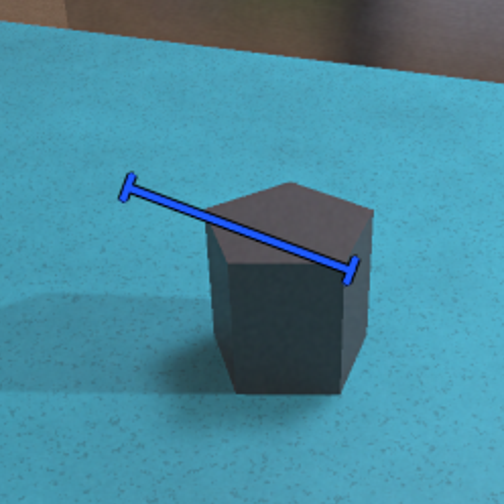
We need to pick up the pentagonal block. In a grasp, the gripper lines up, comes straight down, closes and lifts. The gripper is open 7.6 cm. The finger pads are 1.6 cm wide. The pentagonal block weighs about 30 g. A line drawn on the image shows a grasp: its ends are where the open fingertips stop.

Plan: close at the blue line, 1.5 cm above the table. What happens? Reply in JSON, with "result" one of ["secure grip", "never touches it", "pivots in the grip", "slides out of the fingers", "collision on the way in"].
{"result": "collision on the way in"}
